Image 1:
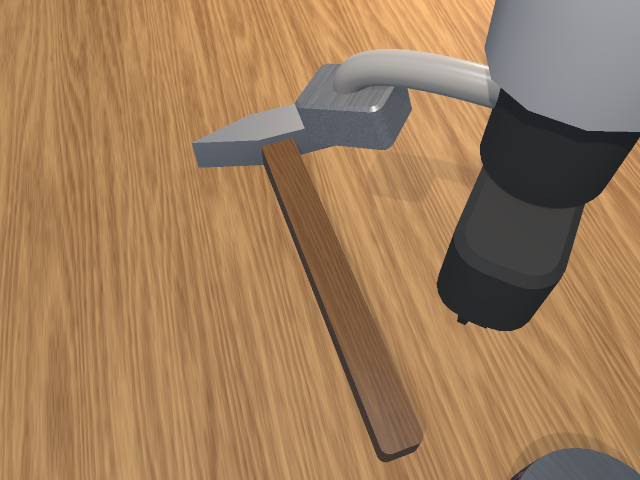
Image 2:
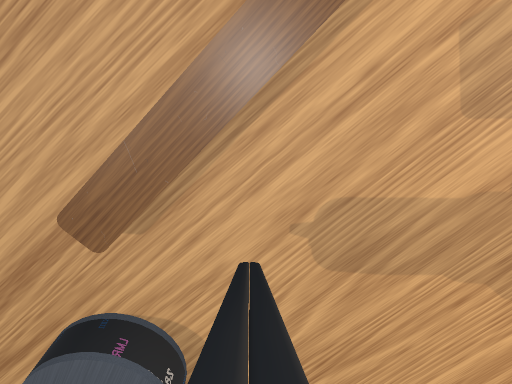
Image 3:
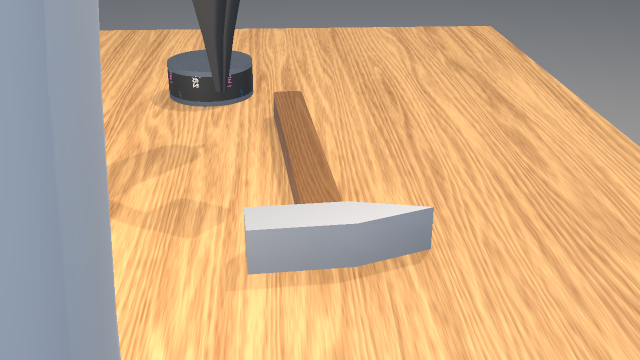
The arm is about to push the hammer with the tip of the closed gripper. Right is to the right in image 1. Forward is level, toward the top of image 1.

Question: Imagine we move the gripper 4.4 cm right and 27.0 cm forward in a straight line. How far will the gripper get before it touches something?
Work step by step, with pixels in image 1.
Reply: Path of the gripper's tip: (462, 318) to (469, 37)
Height above the table: 4.2 cm to 4.2 cm
Nothing is in the way.
Answer: All the way
